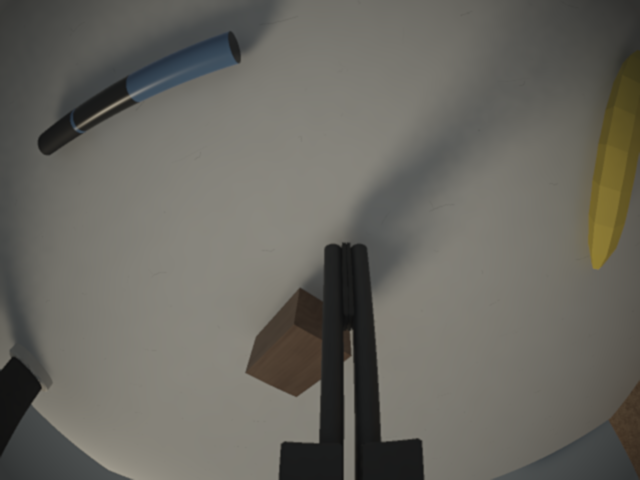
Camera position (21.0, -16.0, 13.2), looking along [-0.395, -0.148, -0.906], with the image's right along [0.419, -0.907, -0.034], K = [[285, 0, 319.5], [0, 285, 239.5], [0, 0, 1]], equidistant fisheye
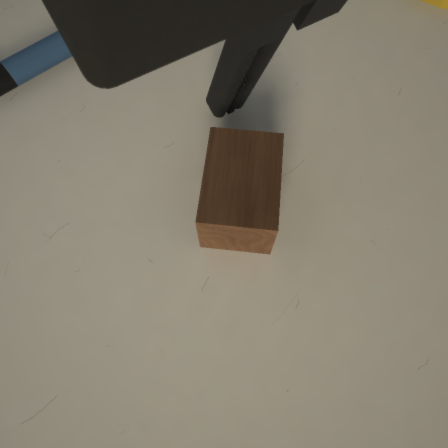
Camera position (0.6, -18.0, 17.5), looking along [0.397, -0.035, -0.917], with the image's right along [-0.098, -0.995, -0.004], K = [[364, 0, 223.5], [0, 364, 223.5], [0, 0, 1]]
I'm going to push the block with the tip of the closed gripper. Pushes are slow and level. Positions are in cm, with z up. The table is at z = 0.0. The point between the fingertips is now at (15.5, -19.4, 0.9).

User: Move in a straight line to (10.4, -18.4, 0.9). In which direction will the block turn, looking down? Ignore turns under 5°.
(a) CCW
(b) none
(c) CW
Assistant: a
